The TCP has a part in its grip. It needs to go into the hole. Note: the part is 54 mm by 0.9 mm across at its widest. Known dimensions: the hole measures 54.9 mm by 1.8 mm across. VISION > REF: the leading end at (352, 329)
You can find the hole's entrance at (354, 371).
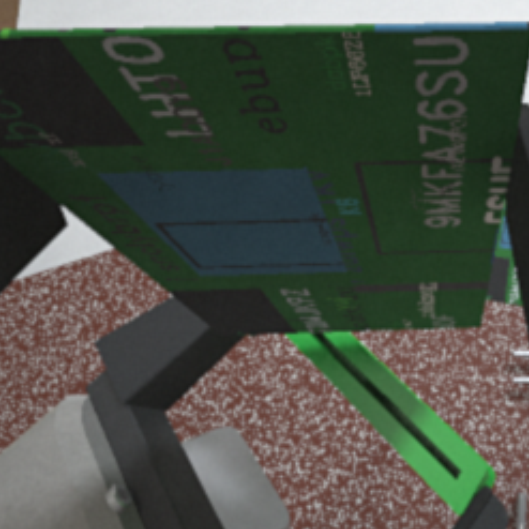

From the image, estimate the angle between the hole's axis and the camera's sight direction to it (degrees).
17

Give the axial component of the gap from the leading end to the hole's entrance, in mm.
4.7

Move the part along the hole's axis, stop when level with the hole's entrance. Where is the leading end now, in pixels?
(357, 335)

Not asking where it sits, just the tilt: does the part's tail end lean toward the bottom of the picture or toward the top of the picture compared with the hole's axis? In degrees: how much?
1° up

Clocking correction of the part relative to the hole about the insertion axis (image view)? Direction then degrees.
CW 40 deg

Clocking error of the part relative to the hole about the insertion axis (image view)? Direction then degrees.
CCW 40 deg

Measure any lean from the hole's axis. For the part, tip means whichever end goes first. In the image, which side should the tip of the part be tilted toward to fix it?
Right

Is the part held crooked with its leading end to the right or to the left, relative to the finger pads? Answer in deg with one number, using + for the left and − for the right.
0

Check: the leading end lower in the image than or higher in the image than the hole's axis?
Higher

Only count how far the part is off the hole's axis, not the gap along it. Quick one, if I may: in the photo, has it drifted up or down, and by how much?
Up, 6.8 mm

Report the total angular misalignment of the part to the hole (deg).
4
